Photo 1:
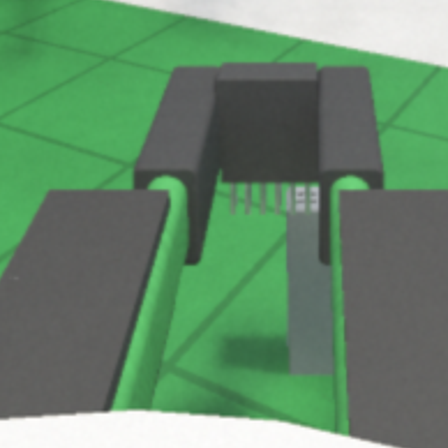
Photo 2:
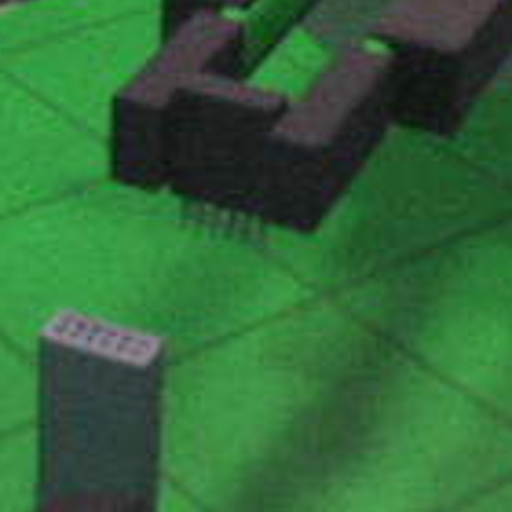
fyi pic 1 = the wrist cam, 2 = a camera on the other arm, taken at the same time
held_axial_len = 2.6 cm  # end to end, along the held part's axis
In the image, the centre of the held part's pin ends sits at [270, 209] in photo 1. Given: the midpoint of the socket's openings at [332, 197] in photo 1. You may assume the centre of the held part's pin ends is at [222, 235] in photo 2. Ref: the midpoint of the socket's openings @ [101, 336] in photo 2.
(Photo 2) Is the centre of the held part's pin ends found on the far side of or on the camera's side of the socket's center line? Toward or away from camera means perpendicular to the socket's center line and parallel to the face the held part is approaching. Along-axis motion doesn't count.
Far side
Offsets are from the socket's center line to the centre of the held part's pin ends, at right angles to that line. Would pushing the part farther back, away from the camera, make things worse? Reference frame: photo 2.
Yes
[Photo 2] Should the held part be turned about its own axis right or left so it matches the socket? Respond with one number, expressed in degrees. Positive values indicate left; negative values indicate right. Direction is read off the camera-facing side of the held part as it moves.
0
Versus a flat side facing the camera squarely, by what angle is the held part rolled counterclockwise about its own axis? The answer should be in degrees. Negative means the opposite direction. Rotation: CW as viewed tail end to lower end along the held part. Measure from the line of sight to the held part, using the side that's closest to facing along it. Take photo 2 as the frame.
-21
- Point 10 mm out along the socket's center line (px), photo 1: [332, 150]
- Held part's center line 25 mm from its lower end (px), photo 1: [268, 73]
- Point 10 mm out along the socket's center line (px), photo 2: [103, 281]
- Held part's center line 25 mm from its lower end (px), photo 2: [230, 93]
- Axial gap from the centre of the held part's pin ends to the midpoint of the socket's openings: 10.2 mm
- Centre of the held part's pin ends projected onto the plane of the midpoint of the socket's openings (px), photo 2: [218, 289]
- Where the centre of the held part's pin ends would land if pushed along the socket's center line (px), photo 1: [271, 261]
